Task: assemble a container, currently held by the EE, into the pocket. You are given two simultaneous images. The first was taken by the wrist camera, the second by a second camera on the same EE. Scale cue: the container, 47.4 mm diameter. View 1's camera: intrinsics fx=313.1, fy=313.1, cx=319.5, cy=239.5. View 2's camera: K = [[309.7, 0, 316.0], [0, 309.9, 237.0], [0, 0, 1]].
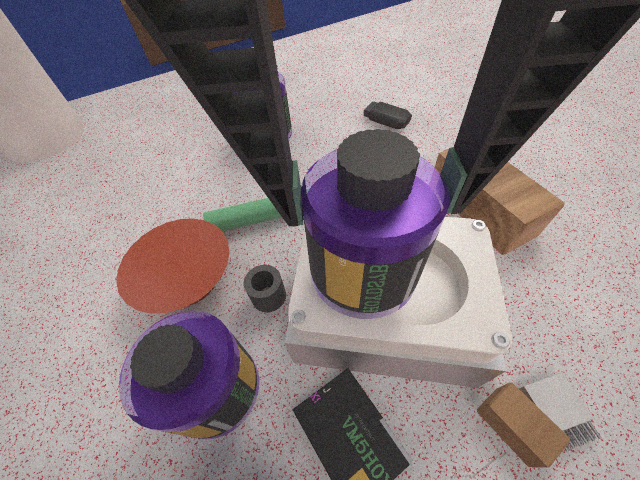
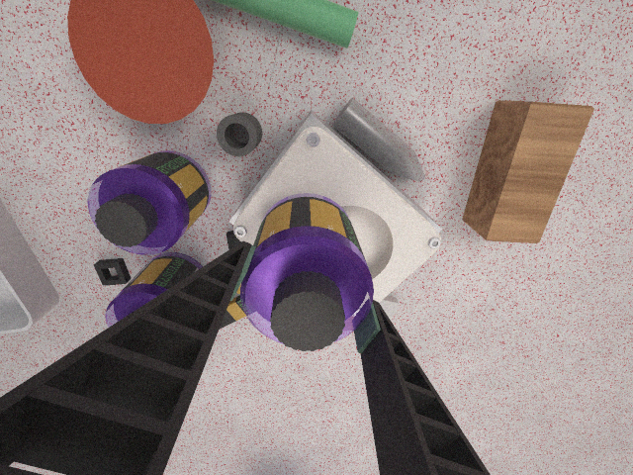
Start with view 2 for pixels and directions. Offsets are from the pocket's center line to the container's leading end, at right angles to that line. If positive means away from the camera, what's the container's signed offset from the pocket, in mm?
-13.3 mm
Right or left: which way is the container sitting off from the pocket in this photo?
left
